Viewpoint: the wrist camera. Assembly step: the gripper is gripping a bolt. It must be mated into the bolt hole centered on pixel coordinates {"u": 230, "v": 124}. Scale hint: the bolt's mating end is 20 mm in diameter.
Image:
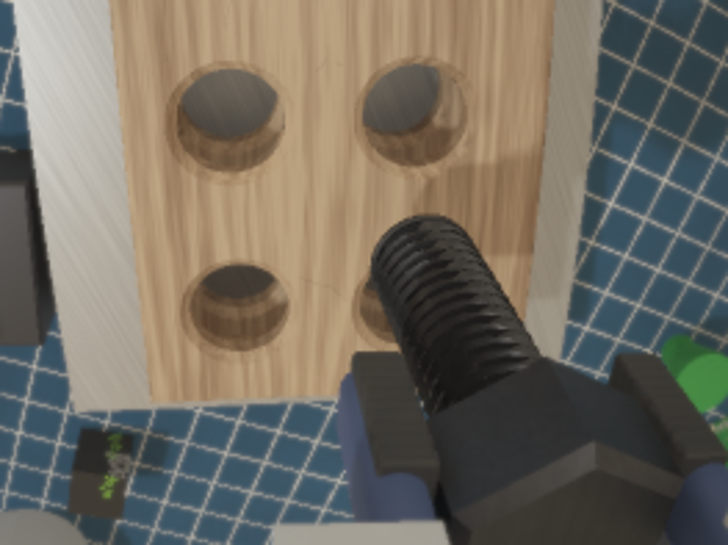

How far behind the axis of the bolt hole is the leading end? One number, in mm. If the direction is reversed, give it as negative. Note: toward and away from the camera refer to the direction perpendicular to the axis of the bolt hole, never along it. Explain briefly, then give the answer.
Leading end at (420, 258), bolt hole at (230, 124)
Gap along the axis ≈ 16.9 mm
Pushed straight in, it lands at (403, 223)
Its miss has a component of 146.1 px away from the viewer
Scale that way ≈ 4.88 px/mm
Offset = 146.1 / 4.88 = 29.9 mm
So: 29.9
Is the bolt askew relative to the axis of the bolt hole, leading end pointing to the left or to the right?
Left
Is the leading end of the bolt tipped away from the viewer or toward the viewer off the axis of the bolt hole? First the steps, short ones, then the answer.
If it were straight, the bolt would be seen about 28° from end-on
It's seen about 36° from end-on
Its rear end leans 36 - 28 = 8° away from the viewer, so its leading end points toward the viewer
So: Toward
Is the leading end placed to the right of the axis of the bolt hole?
Yes
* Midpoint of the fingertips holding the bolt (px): (504, 399)
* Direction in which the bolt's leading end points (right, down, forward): [-0.08, -0.62, 0.78]
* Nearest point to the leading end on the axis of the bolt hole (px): (231, 151)
